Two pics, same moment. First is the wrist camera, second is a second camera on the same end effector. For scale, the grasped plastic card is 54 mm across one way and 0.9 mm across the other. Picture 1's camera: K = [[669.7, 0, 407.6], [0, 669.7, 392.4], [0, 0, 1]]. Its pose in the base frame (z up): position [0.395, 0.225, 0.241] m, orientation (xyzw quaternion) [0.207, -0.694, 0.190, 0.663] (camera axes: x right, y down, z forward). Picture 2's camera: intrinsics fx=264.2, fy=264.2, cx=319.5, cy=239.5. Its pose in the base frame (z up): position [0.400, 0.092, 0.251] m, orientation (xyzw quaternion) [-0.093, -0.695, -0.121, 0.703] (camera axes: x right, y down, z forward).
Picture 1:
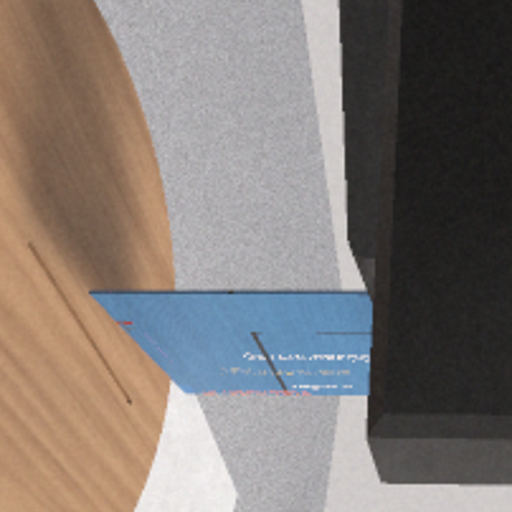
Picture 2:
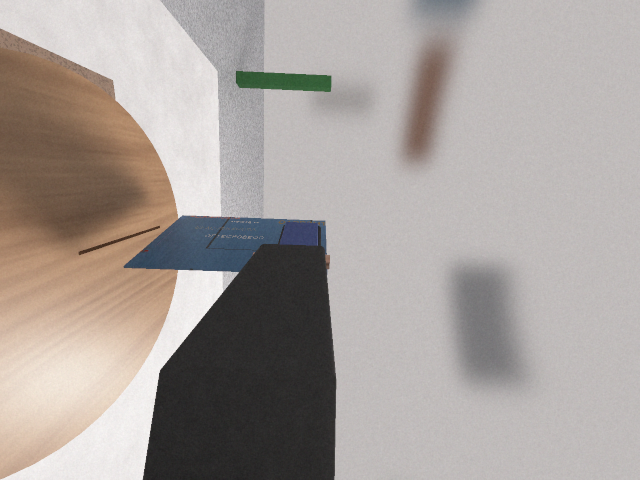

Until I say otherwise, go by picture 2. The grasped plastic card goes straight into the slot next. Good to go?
Not yet. Turn the grasped plastic card 14.7 degrees clockwise, as seen from its tail end. Move the grasped plastic card 0.8 mm down in the image and 4.9 mm towards the camera. Then push it straight in.
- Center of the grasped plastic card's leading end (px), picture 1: [144, 349]
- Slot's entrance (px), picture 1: [87, 334]
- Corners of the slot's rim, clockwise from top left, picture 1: [32, 243], [130, 398], [128, 403], [29, 248]
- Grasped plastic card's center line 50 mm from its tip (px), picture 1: [356, 351]
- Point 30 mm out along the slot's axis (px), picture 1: [215, 335]
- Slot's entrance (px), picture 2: [127, 237]
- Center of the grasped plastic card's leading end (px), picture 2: [157, 236]
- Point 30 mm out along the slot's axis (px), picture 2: [189, 239]
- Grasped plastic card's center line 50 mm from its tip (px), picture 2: [256, 240]
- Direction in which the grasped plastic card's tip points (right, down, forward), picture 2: [-1.00, -0.04, -0.02]
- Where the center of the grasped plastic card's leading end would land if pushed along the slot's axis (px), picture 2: [134, 236]
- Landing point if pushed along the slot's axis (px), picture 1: [95, 349]
